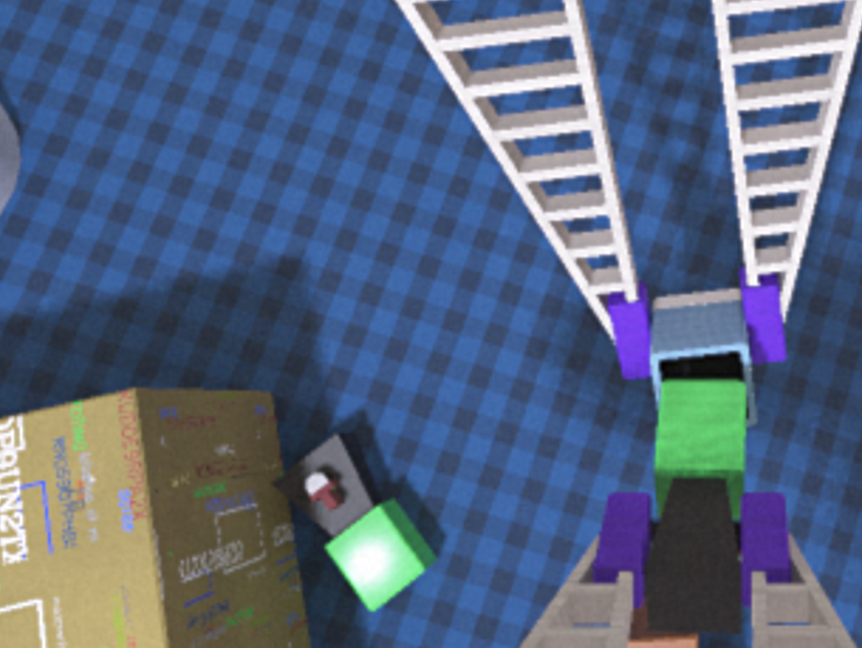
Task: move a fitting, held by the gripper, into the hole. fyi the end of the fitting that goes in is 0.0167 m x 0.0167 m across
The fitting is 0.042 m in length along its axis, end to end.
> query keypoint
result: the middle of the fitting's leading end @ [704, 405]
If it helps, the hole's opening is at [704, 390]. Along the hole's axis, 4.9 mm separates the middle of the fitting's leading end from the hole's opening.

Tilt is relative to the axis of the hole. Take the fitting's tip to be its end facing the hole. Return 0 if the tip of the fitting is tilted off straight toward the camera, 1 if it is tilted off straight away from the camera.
0

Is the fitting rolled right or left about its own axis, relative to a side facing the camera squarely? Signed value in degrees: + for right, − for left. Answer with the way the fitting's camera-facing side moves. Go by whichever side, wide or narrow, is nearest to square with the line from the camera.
-3

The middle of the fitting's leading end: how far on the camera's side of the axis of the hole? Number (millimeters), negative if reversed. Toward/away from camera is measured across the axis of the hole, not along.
-0.2

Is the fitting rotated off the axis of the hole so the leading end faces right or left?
right

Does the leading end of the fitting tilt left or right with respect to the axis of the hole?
right

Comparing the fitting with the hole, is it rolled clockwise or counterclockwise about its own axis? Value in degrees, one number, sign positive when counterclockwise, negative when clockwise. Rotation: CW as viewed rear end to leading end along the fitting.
-6

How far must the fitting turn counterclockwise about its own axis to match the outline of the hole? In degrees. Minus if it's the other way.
6

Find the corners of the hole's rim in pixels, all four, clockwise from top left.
[657, 359], [741, 350], [749, 420], [668, 429]

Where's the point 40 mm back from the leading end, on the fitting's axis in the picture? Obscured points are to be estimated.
[694, 594]

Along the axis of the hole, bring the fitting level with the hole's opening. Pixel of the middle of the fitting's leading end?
[704, 391]
